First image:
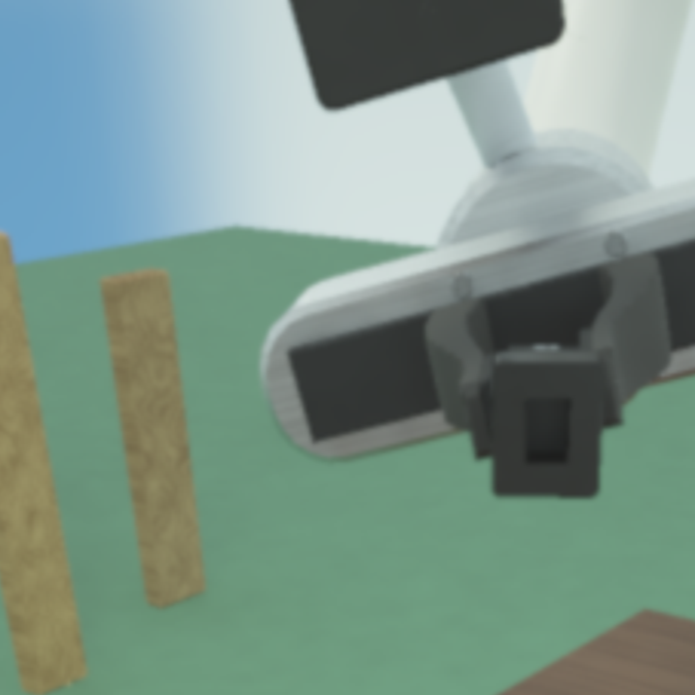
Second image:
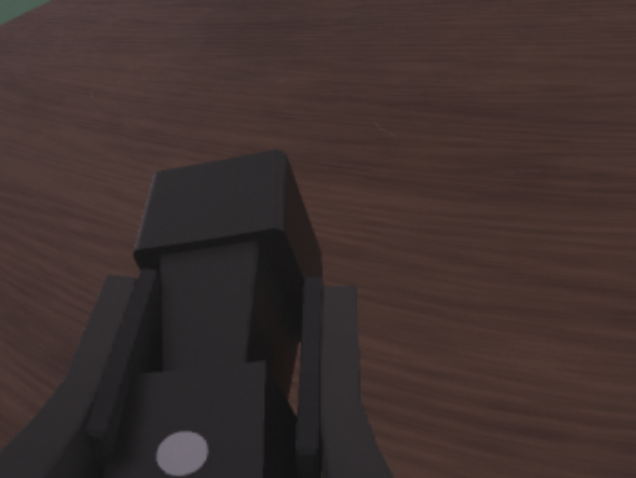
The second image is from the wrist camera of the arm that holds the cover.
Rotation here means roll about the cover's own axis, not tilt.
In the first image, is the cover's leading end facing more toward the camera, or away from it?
Toward
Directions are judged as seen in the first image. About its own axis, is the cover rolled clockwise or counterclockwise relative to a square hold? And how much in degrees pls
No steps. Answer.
Clockwise, 13°
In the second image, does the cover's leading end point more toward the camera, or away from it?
Away
